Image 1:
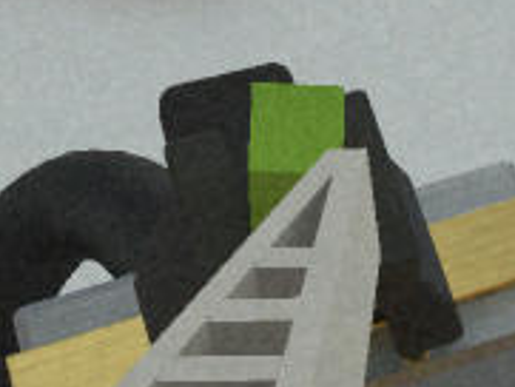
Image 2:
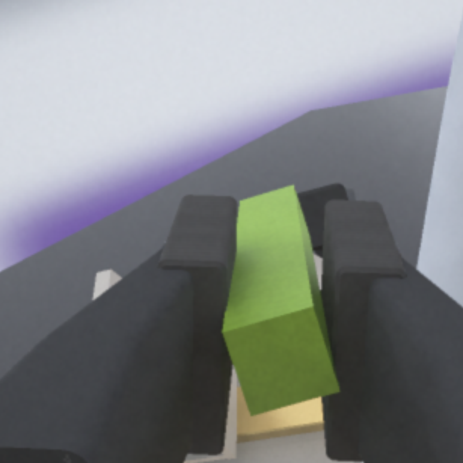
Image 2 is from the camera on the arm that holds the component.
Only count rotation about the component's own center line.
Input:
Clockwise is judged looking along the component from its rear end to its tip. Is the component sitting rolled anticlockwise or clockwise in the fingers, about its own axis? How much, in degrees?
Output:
Anticlockwise, 19°
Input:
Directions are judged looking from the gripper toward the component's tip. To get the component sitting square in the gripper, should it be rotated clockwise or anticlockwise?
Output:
Clockwise
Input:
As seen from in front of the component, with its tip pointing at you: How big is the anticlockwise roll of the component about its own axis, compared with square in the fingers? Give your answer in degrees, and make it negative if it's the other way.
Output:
-19
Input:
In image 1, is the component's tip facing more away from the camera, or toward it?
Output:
Toward
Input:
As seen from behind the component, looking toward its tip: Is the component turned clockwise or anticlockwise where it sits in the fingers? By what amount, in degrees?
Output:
Anticlockwise, 19°
